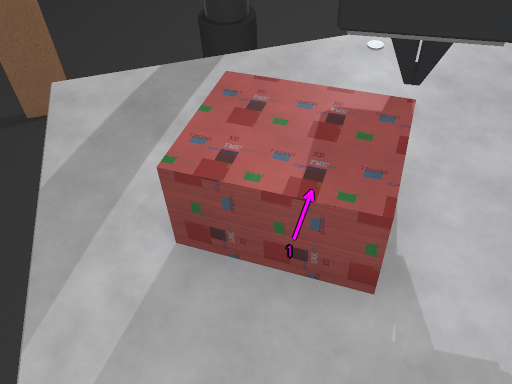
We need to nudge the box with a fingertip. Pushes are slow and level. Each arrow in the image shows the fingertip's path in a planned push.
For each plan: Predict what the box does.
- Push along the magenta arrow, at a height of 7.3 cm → It slides, and turns counterclockwise by about 10° (seen from above).
